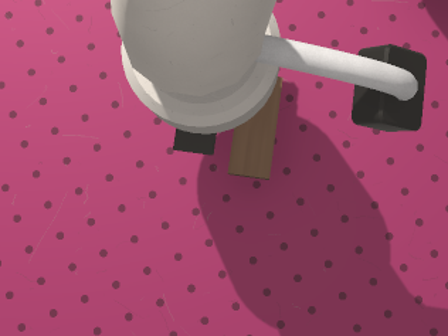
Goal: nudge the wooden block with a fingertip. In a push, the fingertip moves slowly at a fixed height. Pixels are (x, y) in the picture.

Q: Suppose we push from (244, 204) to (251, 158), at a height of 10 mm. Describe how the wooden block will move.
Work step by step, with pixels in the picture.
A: In the picture, it goes mostly up.
The center of mass is at (255, 126).
The push's line passes through the center of mass.
Pushing up, through the center of mass, slides it with almost no turn.
Answer: It slides along with almost no turn.
